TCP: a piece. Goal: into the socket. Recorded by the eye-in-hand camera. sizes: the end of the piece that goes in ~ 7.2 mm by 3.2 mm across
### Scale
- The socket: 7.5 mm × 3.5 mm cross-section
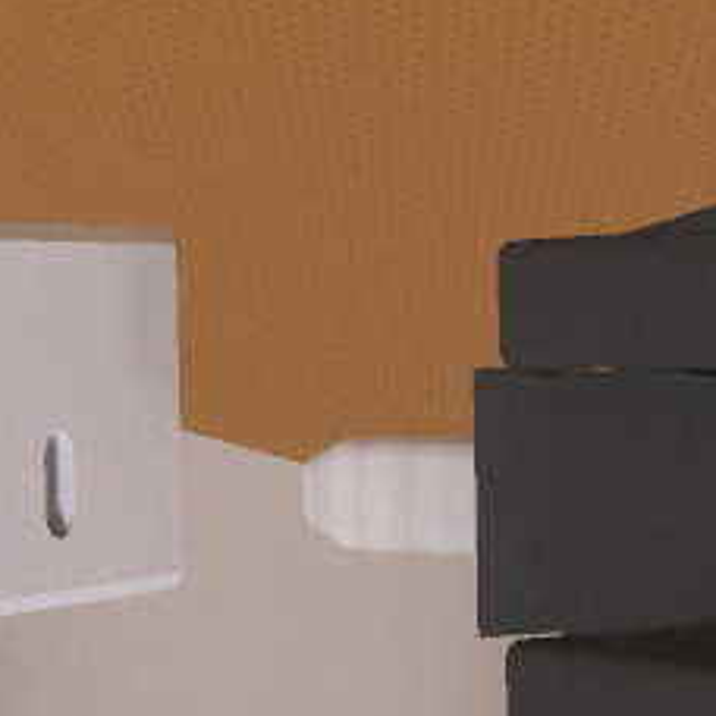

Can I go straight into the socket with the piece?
Yes. It's lined up and straight, so guide it straight in.

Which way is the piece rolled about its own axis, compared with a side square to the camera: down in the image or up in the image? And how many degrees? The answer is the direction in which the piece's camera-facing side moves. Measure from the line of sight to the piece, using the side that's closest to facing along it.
4° down
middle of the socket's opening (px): [60, 485]
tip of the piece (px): [313, 492]
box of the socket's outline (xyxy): [44, 431, 75, 538]
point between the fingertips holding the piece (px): [575, 499]
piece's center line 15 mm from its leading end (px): [536, 498]
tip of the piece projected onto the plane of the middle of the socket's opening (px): [60, 485]
